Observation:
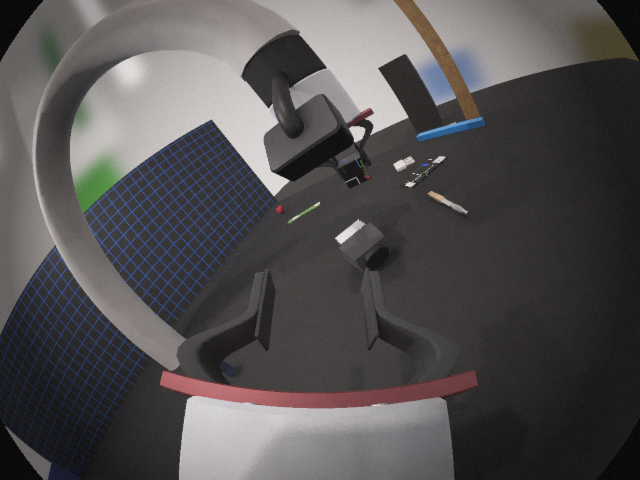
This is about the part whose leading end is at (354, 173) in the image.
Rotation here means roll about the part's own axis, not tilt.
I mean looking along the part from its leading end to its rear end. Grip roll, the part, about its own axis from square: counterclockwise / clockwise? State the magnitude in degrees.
Clockwise, 4°

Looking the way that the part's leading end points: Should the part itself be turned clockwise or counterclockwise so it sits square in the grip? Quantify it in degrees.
Clockwise, 4°

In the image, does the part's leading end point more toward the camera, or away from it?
Toward
